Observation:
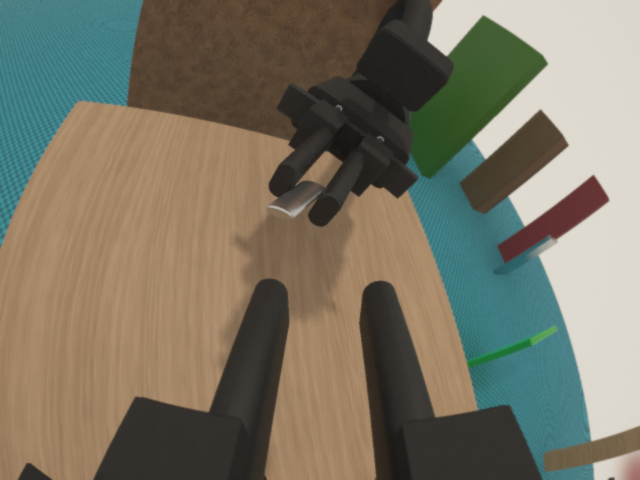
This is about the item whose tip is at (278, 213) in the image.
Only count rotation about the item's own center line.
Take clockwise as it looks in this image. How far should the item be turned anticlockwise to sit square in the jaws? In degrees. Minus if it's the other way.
-30

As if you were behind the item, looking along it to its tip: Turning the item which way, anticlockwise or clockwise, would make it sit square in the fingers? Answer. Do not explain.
anticlockwise

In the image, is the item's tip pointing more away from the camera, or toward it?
toward
